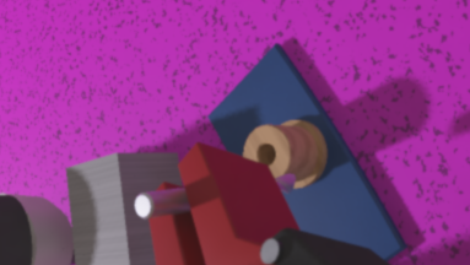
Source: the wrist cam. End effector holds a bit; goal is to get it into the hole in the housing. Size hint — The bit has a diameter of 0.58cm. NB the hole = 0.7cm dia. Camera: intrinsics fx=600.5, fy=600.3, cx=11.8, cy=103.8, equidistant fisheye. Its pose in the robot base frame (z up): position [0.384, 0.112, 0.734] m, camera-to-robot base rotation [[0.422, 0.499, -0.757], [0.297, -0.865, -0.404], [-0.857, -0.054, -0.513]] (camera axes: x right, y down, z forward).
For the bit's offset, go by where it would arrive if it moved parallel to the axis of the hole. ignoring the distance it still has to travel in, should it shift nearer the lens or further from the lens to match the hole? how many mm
further from the lens, 11.1 mm
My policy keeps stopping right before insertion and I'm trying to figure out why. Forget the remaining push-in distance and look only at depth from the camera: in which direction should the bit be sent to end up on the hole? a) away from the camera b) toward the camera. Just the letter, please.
a
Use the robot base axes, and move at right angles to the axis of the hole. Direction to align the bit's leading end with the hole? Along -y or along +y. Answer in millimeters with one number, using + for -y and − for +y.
-0.8
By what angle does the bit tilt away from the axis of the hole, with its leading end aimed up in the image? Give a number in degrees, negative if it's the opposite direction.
2
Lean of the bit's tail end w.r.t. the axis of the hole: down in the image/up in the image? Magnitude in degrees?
down, 2°
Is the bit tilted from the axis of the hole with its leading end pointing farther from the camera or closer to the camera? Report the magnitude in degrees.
farther, 1°
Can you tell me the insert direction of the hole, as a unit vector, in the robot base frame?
[0.00, 0.00, -1.00]
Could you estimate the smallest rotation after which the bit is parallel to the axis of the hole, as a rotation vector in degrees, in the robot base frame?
[-1, -2, 0]
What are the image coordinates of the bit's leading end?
(291, 183)
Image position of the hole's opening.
(266, 154)
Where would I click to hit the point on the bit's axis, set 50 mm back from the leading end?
(181, 200)
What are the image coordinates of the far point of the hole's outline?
(257, 155)
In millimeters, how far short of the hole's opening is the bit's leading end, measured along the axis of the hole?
3.1 mm
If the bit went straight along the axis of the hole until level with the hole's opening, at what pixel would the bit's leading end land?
(296, 182)
